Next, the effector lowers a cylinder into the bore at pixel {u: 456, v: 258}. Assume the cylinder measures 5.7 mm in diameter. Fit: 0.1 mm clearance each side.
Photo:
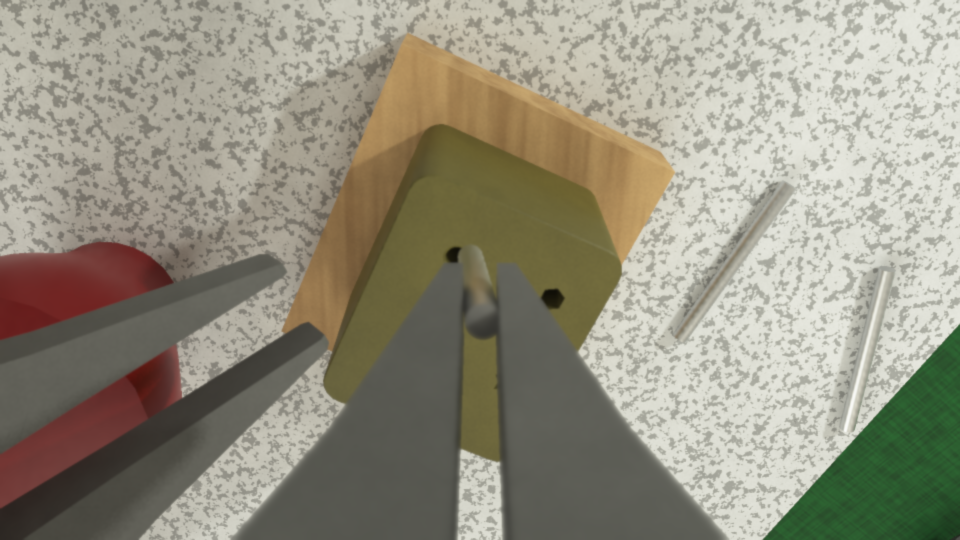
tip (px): [470, 256]
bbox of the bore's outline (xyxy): [445, 247, 467, 268]
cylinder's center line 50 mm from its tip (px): [478, 298]
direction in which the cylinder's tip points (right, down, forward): [-0.04, -0.16, 0.99]
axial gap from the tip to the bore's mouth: 23.2 mm
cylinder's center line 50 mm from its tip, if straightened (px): [467, 363]
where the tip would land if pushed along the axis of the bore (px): [471, 222]
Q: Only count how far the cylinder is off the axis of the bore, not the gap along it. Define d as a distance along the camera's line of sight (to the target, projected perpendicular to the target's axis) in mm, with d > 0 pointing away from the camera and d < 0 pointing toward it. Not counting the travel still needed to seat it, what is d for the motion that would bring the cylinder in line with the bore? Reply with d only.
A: 10.2
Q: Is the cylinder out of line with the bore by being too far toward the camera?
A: Yes
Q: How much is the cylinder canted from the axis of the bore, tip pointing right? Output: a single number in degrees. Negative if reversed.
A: -1.6
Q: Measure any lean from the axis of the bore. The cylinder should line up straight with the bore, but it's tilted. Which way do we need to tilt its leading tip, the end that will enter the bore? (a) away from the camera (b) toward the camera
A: b
